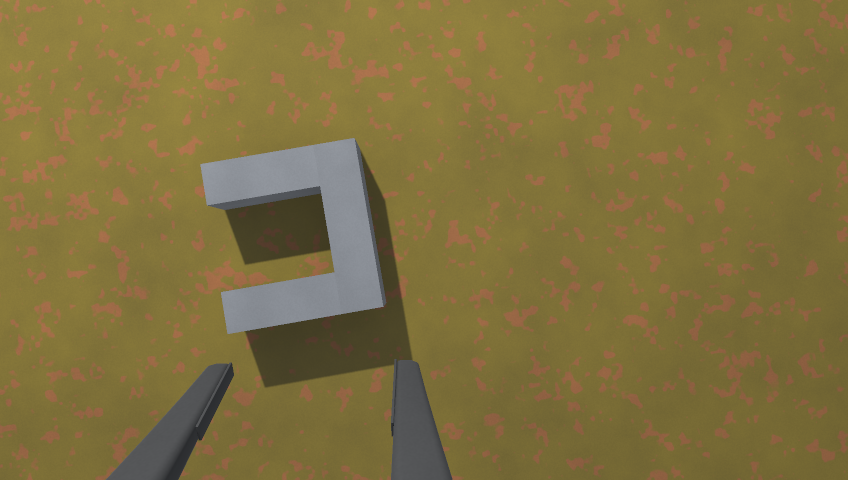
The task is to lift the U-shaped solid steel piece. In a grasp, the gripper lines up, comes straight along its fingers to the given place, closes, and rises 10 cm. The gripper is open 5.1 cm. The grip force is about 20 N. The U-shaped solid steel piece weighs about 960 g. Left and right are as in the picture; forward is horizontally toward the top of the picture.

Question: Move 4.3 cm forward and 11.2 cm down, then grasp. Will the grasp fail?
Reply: Yes.
